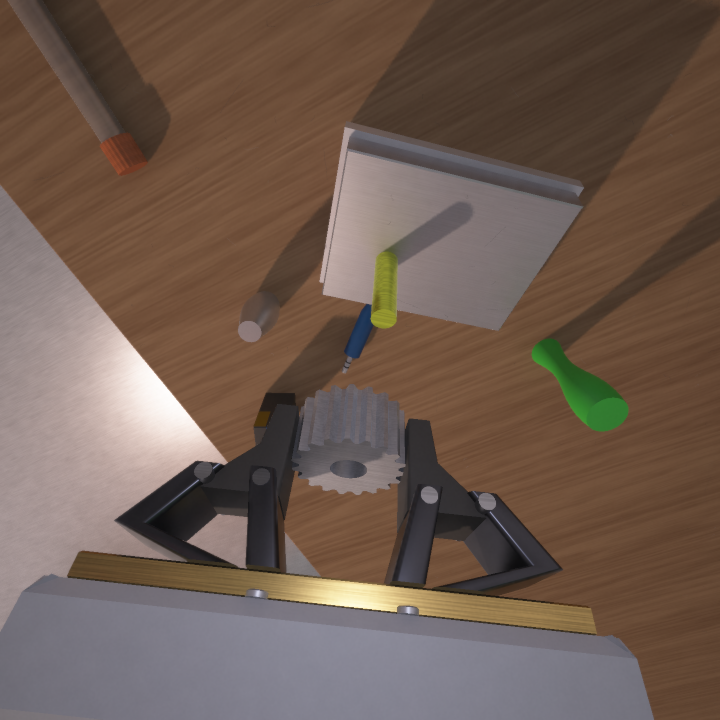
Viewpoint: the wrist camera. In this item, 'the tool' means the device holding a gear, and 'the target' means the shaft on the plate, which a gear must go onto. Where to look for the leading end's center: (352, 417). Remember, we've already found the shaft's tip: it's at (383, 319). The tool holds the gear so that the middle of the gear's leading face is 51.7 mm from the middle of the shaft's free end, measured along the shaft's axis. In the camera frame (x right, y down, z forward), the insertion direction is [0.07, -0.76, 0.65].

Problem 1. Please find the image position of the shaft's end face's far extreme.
(382, 328)

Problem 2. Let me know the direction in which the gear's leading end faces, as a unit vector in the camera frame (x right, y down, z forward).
[0.05, -0.73, 0.68]

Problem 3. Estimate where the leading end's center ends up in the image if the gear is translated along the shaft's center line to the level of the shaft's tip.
(363, 311)

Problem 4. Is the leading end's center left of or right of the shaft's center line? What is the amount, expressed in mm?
Left, 8.7 mm

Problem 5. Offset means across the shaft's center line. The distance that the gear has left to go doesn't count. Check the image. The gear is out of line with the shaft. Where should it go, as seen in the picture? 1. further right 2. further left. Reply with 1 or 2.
1

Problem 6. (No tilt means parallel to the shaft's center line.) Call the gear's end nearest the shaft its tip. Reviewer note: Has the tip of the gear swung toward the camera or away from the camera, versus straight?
The tip has swung 3° away from the camera.

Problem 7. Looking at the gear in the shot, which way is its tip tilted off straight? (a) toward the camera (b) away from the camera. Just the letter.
b

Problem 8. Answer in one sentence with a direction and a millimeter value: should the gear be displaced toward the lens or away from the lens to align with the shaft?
It should be displaced 3.7 mm away from the lens.

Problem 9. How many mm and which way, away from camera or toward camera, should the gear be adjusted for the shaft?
3.7 mm away from the camera.
